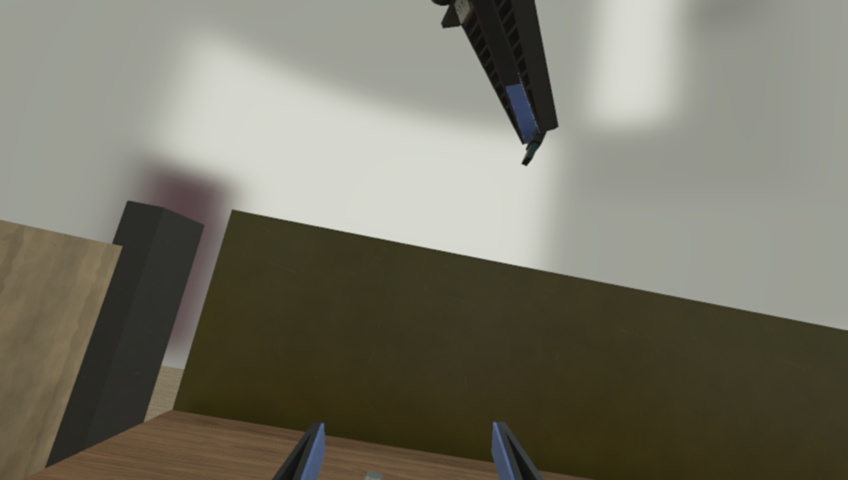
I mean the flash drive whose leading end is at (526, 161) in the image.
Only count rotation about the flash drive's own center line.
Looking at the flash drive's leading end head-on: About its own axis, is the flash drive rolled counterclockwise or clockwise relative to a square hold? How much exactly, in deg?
14° counterclockwise
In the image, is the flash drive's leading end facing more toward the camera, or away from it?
Toward
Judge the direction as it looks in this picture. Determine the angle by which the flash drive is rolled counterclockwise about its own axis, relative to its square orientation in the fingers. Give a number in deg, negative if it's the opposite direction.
14
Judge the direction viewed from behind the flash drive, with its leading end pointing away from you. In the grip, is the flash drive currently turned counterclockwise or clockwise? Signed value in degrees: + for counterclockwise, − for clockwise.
-14
